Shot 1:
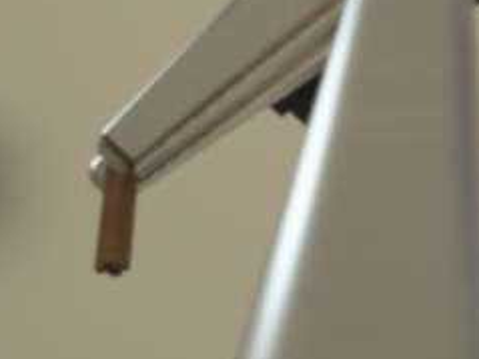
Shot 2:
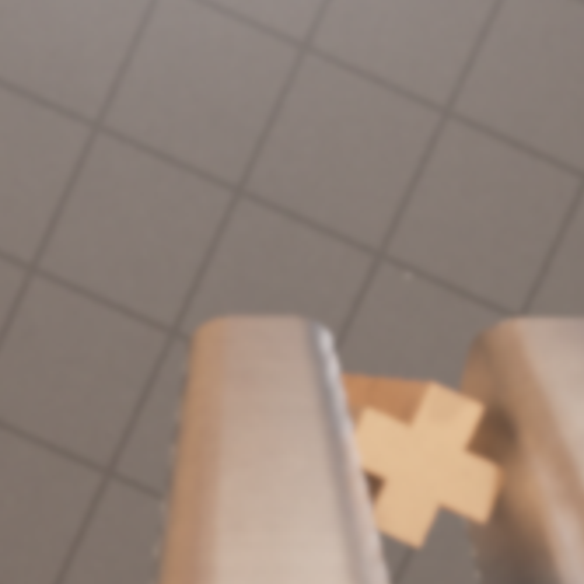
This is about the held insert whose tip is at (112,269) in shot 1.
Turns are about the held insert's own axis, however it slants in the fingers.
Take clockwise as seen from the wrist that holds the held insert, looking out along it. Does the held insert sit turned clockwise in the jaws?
Yes
